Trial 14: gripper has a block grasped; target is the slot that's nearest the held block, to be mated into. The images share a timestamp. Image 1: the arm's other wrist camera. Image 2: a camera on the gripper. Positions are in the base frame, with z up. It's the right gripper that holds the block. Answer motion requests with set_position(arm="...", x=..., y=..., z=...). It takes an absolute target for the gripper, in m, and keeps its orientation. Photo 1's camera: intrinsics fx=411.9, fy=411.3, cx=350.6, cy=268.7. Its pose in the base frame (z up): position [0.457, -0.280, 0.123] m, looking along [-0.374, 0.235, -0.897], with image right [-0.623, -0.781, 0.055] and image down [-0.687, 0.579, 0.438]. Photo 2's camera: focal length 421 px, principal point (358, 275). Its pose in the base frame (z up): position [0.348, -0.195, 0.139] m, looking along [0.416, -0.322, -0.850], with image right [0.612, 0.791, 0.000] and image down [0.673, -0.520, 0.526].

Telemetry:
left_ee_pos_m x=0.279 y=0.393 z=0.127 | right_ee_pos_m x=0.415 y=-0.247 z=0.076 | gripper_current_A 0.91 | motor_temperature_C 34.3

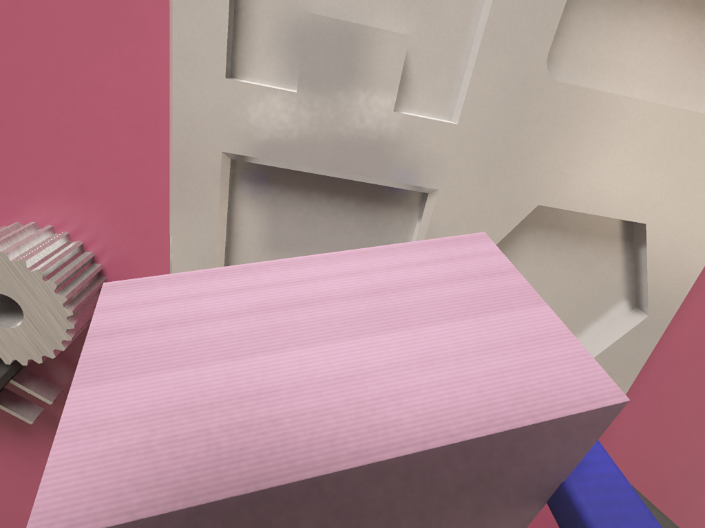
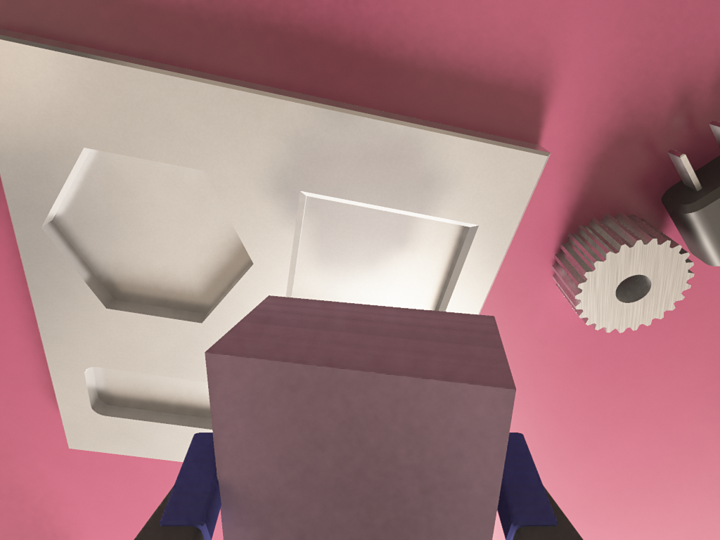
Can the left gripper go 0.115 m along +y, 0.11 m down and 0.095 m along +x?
set_position(arm="left", x=0.374, y=0.508, z=0.017)
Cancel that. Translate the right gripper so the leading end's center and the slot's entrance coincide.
set_position(arm="right", x=0.413, y=-0.244, z=0.024)
